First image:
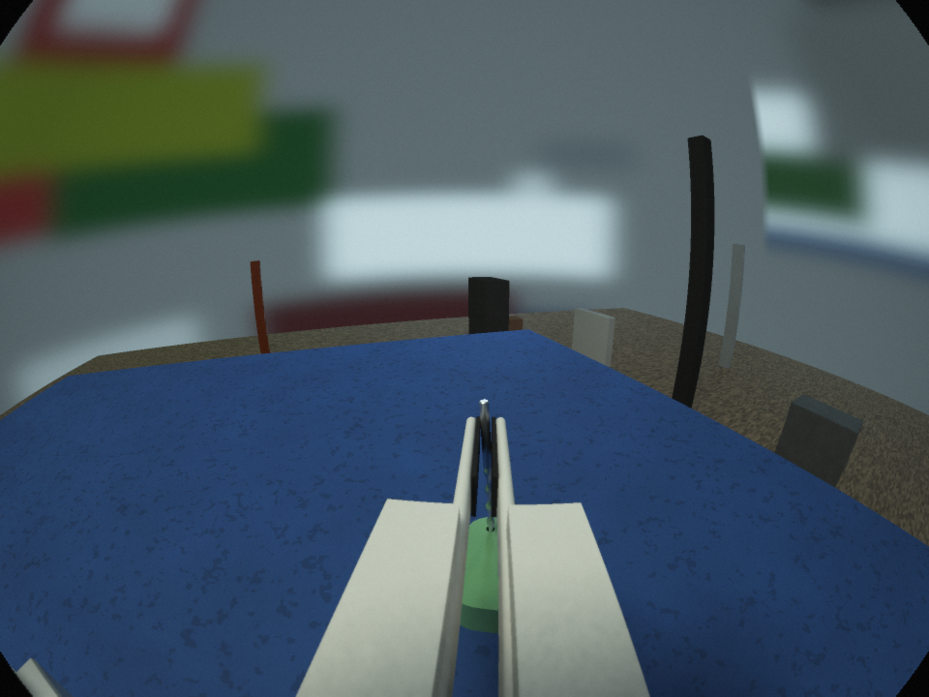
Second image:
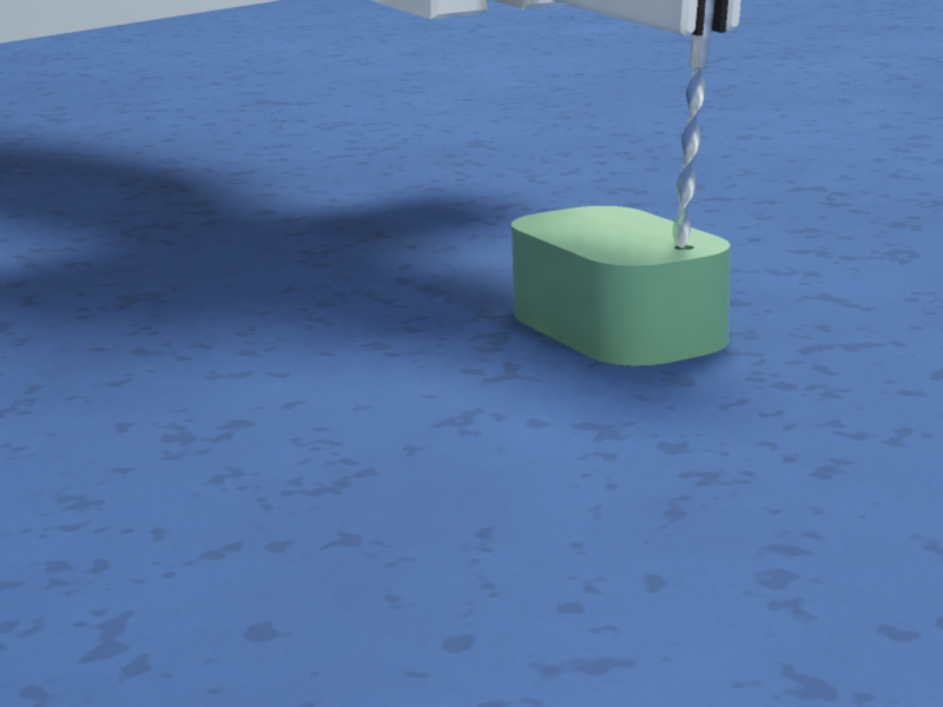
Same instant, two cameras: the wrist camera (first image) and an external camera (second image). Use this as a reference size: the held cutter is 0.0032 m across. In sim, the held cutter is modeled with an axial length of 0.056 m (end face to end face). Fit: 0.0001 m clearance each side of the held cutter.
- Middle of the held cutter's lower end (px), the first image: [490, 530]
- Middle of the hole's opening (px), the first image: [490, 528]
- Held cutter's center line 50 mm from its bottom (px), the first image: [484, 418]
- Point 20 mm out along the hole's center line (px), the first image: [492, 492]
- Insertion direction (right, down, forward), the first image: [0.01, 0.96, 0.28]
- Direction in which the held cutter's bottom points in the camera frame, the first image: [0.07, 0.97, 0.21]
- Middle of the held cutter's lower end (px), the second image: [679, 245]
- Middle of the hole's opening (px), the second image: [684, 247]
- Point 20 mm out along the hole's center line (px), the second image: [685, 134]
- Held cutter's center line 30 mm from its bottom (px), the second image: [697, 74]
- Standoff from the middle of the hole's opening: 0.2 mm
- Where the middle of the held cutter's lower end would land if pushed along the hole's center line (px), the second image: [679, 246]
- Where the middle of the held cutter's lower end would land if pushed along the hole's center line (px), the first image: [490, 530]

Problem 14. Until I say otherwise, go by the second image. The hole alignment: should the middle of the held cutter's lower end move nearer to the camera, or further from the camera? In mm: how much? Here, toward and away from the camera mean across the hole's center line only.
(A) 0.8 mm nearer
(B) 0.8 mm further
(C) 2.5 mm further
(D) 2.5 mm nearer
A

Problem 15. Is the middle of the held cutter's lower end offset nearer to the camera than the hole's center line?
No

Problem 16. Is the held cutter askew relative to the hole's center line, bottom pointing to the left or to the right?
Left

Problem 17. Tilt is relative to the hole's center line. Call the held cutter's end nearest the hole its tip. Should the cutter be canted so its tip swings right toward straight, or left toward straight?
Right
